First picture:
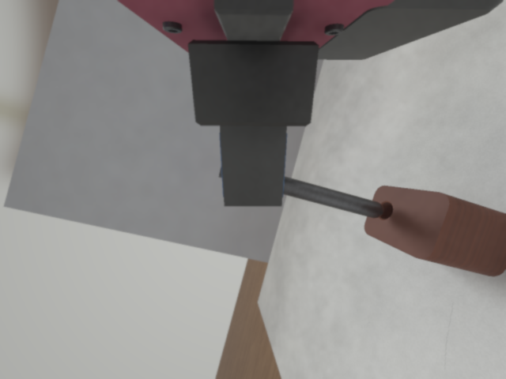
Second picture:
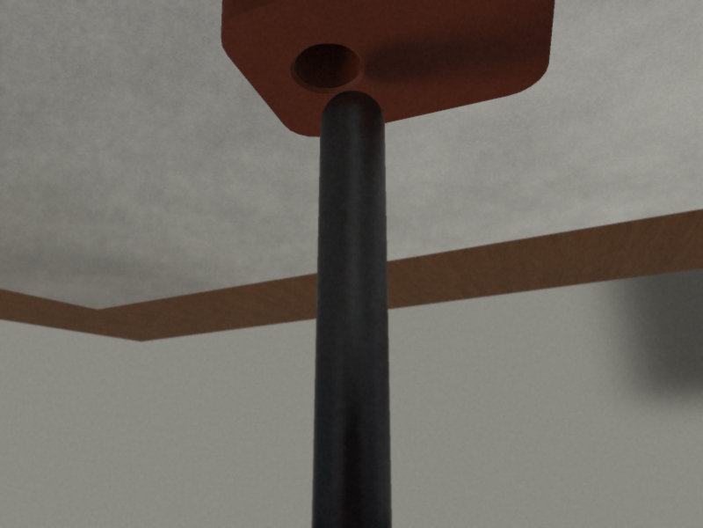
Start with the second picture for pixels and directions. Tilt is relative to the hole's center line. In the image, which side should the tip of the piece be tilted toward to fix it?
Left

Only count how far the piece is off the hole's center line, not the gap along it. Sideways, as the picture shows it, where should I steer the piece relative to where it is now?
Further left

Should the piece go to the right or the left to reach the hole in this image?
The left

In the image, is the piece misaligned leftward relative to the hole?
No

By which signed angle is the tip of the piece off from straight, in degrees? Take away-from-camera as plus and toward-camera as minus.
-2°
